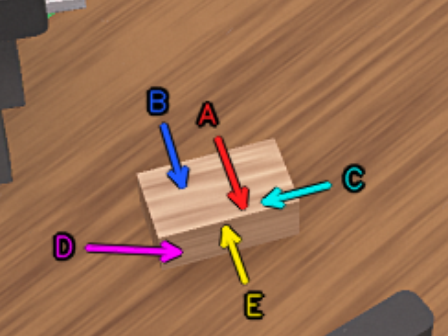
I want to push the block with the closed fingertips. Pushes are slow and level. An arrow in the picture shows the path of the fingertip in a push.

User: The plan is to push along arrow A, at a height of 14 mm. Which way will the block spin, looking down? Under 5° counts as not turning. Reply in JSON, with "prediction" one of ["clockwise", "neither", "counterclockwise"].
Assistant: {"prediction": "clockwise"}

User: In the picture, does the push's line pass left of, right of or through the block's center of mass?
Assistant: Right of it
